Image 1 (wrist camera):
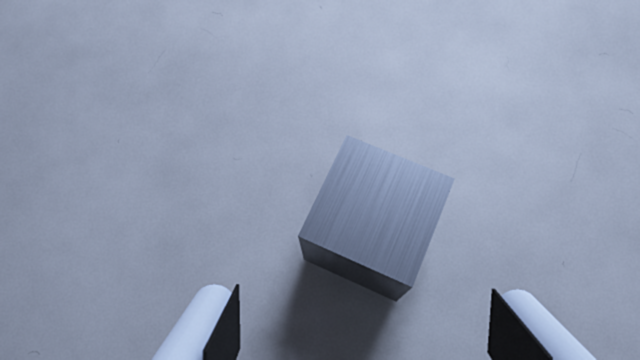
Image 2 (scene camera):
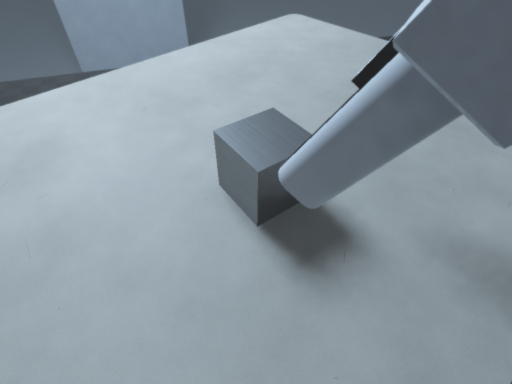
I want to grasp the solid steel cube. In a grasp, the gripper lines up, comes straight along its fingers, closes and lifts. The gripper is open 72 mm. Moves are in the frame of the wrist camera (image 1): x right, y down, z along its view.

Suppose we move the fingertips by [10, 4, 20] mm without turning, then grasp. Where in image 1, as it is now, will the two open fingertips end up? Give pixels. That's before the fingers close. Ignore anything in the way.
[280, 311] and [498, 315]

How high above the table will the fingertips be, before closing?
46 mm

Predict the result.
The fingers miss it, and close on air.

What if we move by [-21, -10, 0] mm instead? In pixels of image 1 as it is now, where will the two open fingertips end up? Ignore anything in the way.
[167, 281] and [415, 285]

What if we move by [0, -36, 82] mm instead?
[269, 188] and [427, 190]

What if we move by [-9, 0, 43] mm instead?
[234, 284] and [424, 287]
